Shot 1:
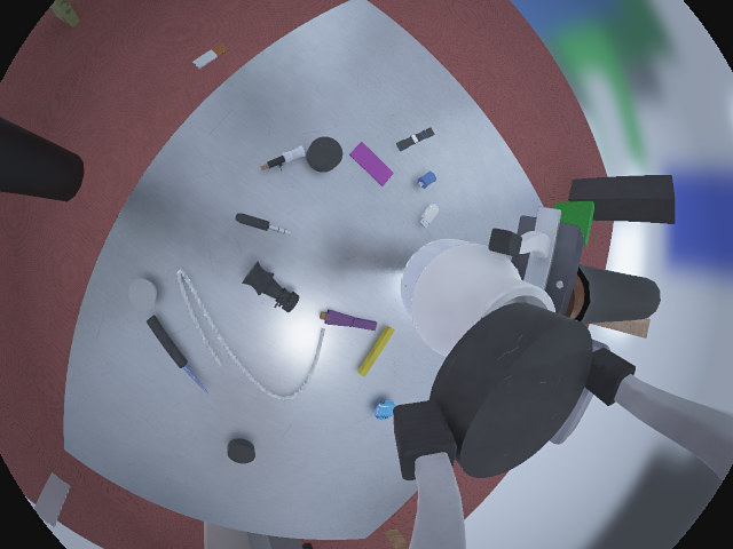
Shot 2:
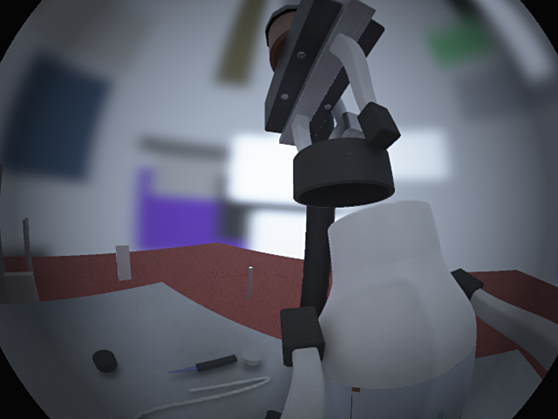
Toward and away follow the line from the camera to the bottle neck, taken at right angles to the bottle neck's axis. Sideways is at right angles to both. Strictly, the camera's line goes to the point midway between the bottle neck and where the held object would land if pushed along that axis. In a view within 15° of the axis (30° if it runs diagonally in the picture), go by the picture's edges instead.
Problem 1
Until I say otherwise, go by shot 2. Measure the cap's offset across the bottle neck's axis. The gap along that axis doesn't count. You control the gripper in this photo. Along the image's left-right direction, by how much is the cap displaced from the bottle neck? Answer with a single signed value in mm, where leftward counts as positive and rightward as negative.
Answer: +11.9 mm
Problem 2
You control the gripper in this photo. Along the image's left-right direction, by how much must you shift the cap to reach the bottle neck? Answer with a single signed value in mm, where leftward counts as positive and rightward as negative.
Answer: -11.9 mm
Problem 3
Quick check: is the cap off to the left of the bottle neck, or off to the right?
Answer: It's off to the left.
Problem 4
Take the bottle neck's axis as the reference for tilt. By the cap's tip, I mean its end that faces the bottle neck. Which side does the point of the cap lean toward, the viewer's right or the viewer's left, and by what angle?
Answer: The viewer's left, 8°
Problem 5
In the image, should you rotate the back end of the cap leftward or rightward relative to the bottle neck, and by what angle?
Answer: Leftward, 8°
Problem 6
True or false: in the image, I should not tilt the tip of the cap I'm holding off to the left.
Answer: True
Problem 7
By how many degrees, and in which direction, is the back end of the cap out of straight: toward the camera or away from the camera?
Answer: 8°, toward the camera
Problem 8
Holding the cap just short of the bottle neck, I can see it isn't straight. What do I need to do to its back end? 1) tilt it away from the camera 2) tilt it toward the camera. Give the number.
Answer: 1
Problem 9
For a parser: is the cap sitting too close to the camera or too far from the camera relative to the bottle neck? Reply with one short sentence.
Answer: It is too far from the camera.
